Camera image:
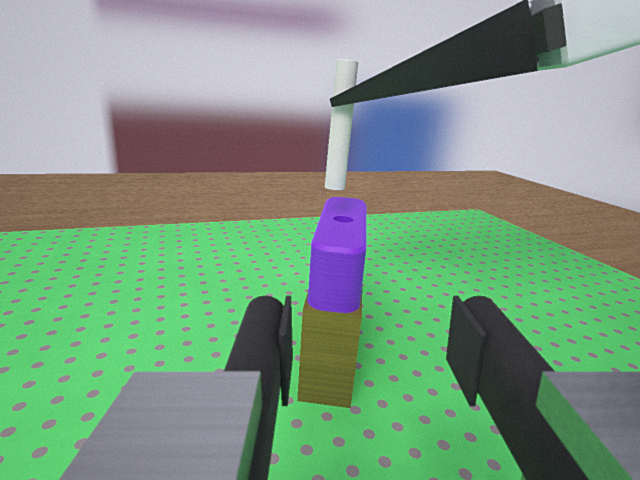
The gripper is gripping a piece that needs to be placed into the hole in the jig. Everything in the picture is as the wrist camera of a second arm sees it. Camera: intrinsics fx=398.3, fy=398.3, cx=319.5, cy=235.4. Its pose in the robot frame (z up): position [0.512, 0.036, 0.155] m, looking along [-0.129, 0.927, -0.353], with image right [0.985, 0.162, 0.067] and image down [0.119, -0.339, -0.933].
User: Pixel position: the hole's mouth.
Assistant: (343, 219)
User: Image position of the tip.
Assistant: (334, 187)
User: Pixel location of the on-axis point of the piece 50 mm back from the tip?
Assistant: (344, 88)
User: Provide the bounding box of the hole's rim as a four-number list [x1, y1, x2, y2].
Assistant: [333, 215, 353, 222]
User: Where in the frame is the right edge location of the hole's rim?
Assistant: (353, 219)
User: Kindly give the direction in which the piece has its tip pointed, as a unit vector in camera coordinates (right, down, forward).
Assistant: [-0.09, 0.94, 0.33]
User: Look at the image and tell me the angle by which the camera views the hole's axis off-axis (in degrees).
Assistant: 72°
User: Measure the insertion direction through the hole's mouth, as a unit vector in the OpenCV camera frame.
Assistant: [-0.07, 0.93, 0.35]
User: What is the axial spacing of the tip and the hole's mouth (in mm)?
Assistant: 17 mm
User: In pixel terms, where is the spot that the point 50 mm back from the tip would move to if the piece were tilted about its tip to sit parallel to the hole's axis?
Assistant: (342, 87)
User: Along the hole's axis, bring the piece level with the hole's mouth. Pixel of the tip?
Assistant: (332, 217)
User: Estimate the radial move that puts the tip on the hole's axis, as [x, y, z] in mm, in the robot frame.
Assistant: [6.1, -0.3, 0.0]
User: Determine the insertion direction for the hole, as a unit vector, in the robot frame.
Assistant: [0.00, 0.00, -1.00]
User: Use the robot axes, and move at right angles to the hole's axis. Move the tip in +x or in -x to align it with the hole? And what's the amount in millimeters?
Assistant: +x, 6 mm
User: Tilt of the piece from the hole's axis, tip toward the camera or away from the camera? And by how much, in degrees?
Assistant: Toward, 2°
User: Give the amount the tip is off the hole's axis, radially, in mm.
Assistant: 6 mm
